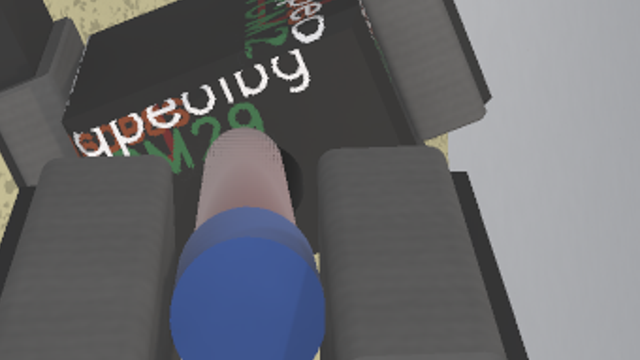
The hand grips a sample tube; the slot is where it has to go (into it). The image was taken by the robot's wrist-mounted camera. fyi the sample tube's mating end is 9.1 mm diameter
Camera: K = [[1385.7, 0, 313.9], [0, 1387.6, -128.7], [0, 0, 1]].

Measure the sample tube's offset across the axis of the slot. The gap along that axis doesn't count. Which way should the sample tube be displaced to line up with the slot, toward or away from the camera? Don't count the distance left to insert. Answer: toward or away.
away
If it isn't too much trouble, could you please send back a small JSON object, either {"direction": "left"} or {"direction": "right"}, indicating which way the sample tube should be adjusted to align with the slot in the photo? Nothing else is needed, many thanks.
{"direction": "right"}
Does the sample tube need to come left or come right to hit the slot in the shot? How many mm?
Right, 1.6 mm
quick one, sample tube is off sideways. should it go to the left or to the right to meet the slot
to the right
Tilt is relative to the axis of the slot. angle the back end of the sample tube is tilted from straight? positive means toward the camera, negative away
+17°
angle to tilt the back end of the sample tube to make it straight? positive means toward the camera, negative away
-17°
